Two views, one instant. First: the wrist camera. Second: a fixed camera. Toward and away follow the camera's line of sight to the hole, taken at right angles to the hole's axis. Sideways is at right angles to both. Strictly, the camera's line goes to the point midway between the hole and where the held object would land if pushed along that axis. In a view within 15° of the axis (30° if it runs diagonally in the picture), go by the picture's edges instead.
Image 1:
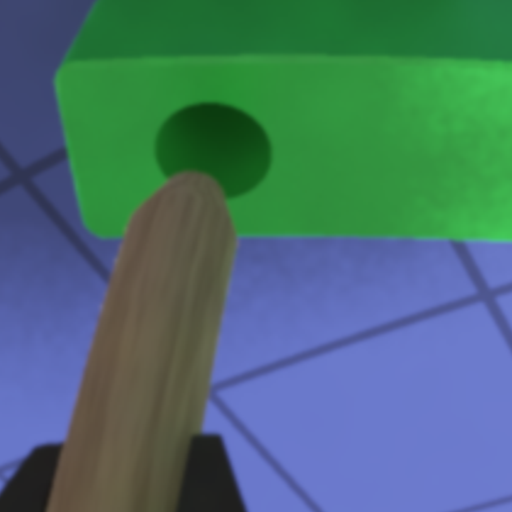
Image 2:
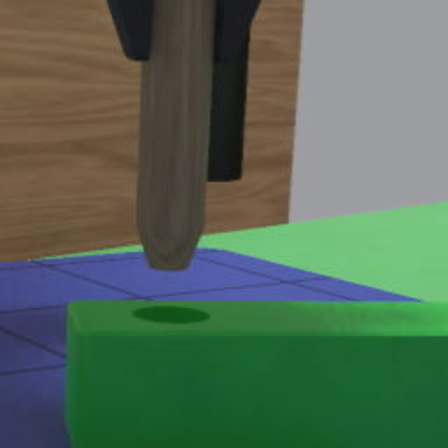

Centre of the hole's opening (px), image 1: (212, 152)
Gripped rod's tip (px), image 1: (192, 197)
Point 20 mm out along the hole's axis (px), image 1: (184, 261)
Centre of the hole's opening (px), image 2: (171, 314)
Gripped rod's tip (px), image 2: (168, 267)
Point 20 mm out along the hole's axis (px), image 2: (176, 205)
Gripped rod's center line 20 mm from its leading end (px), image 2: (173, 156)
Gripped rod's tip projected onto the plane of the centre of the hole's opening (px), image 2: (166, 314)
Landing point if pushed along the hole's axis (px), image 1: (205, 152)
